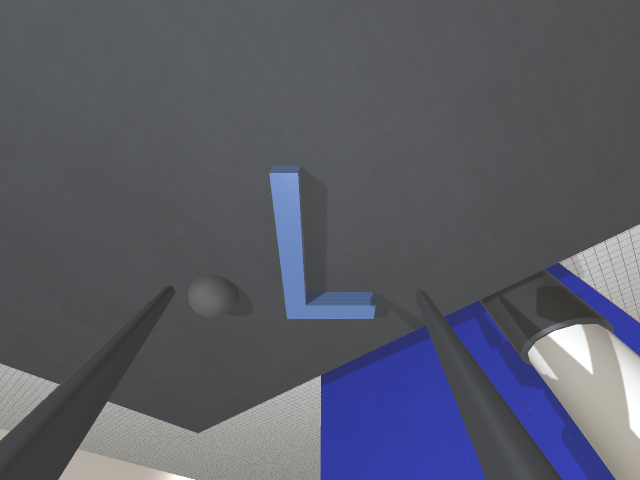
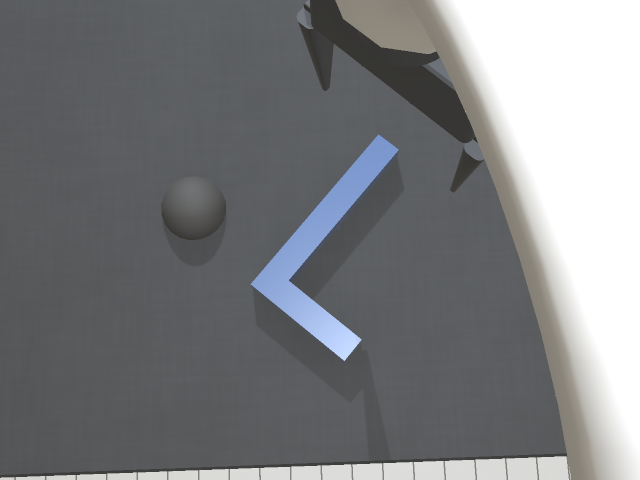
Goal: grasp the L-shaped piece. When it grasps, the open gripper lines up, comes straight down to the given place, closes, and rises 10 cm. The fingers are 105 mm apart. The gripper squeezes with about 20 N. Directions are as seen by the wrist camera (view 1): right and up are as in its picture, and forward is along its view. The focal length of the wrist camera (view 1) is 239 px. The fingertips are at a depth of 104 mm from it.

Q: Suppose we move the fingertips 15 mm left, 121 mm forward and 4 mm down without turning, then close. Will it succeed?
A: Yes.
